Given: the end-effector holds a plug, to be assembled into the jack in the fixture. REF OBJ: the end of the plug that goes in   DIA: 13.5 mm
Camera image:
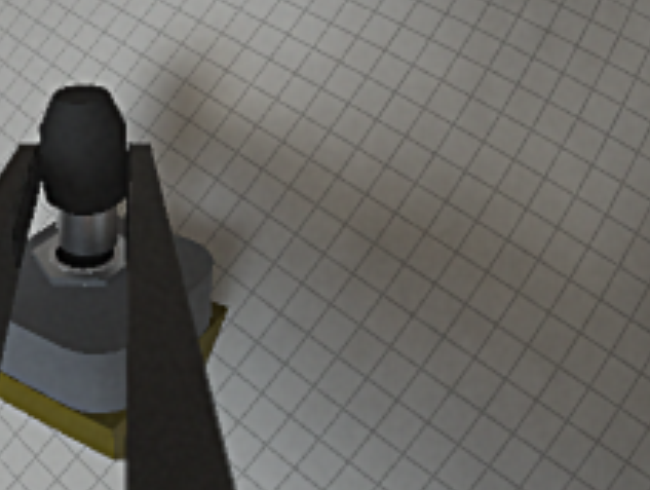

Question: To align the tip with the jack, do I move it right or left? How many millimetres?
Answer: Left, 1.0 mm
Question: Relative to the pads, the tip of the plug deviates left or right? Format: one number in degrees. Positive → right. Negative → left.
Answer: 1
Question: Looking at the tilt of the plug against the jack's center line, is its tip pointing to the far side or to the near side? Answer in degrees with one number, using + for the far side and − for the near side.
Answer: 0
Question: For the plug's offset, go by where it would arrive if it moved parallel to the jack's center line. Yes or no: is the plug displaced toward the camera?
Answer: Yes
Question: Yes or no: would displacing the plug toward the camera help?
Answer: No
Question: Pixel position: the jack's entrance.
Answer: [84, 252]
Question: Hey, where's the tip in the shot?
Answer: [89, 246]
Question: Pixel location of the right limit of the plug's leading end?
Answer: [109, 245]
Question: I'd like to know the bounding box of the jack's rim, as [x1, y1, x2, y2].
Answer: [55, 237, 114, 269]
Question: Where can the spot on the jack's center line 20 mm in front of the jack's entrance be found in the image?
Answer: [81, 175]
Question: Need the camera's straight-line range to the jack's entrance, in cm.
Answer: 16.5 cm
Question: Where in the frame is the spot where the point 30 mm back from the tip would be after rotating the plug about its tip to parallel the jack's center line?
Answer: [84, 124]
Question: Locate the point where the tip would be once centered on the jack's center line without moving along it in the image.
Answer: [84, 241]
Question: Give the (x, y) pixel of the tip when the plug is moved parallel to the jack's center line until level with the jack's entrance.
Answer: [89, 258]
